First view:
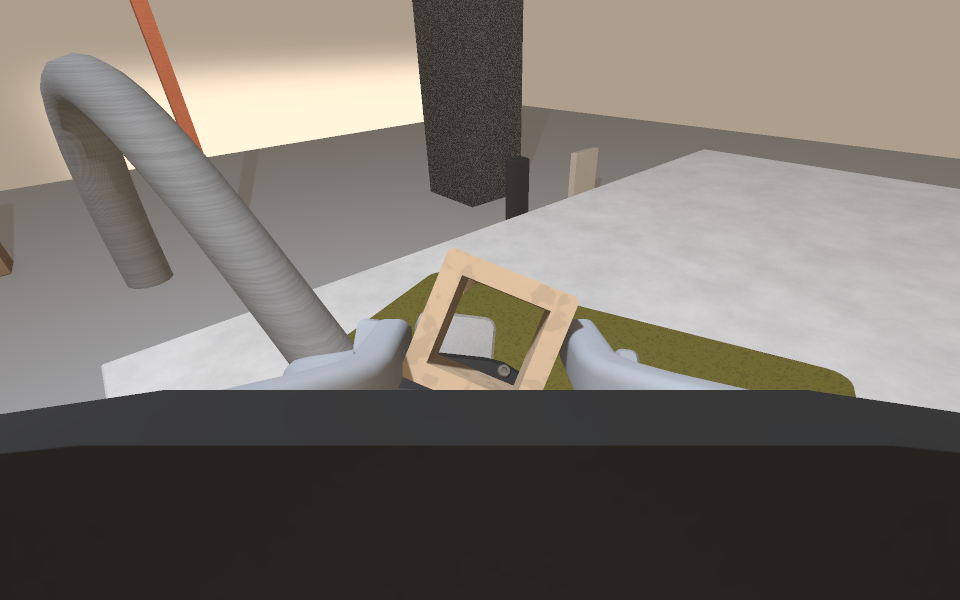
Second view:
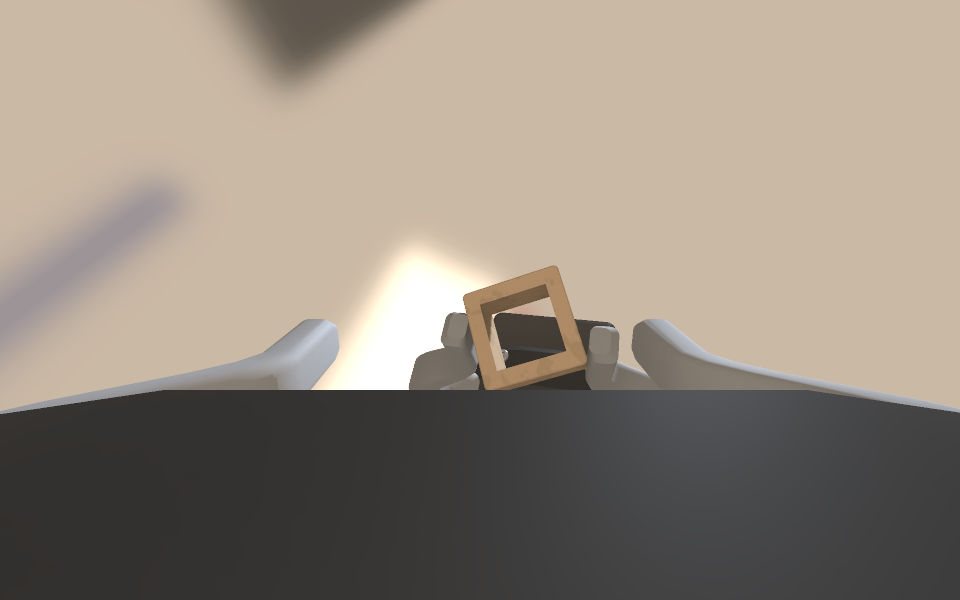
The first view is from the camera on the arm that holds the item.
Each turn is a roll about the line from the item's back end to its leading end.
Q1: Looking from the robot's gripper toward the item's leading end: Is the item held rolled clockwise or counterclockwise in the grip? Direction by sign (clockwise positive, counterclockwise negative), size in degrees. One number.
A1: 22

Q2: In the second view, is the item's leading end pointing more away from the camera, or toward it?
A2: toward

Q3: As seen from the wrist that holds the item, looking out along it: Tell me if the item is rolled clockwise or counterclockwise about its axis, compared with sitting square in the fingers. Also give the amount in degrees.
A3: 22 degrees clockwise
